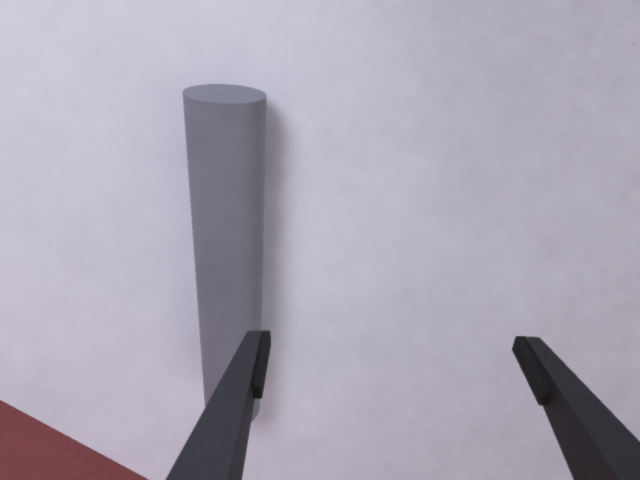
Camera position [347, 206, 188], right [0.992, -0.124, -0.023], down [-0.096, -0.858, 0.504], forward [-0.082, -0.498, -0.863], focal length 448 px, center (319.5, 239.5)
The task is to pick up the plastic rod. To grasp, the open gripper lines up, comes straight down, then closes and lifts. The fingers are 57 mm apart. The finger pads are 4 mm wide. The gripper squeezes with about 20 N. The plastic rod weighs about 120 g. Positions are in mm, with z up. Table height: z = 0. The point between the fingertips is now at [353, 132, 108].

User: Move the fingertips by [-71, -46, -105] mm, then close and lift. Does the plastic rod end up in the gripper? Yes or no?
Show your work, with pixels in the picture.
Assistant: Open fingertips: [172, 272] and [285, 274]
Their height above the table: 3 mm
Way in: clear.
The fingers overlap it by 28 mm from their tips.
Width at the pads: 30 mm
Once gripped, the pads press on it about 5° from head-on.
Weight: about 120 g
Center of mass: [229, 282], 4 mm horizontally from the middle of where it's gripped
The pads can hold that.
Answer: Yes

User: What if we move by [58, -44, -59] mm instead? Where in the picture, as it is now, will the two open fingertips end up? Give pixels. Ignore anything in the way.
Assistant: [455, 304] and [602, 307]

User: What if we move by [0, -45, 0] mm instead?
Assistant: [299, 455] and [498, 460]

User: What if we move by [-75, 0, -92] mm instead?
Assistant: [123, 202] and [255, 204]
